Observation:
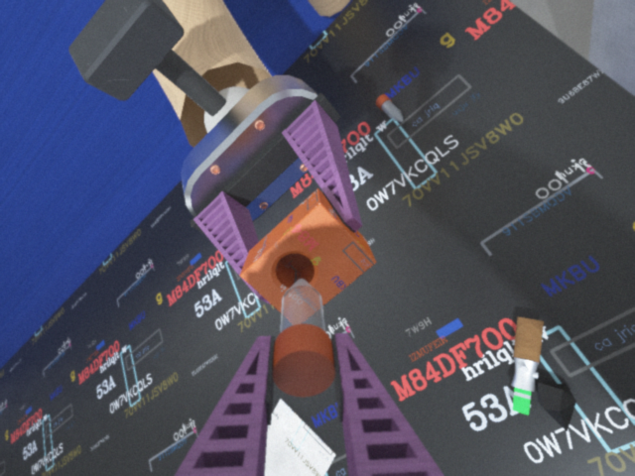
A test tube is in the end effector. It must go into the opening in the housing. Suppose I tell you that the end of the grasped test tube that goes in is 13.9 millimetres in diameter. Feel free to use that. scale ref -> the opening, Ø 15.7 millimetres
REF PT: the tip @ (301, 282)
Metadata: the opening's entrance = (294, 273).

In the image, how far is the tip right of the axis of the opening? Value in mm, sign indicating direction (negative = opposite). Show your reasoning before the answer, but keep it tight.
Tip at (301, 282), opening at (294, 273)
Gap along the axis ≈ 9.2 mm
Pushed straight in, it lands at (301, 272)
Its miss has a component of 6.8 px right
Scale that way ≈ 2.53 px/mm
Offset = 6.8 / 2.53 = 2.7 mm
Answer: 2.7
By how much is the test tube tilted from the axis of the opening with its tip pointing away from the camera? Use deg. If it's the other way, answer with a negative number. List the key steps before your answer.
If it were straight, the test tube would be seen about 26° from end-on
It's seen about 33° from end-on
Its back end leans 33 - 26 = 7° away from the camera, so its tip points toward the camera
Answer: -7
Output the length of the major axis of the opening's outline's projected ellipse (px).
39 px
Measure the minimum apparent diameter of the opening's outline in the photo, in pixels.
36 px
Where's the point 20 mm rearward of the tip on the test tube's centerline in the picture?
(302, 316)
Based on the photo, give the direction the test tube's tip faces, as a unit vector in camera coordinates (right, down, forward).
[-0.04, -0.44, 0.90]
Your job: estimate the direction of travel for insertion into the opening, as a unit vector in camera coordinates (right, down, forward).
[-0.02, -0.33, 0.94]
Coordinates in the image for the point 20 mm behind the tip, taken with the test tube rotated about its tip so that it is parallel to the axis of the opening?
(300, 310)
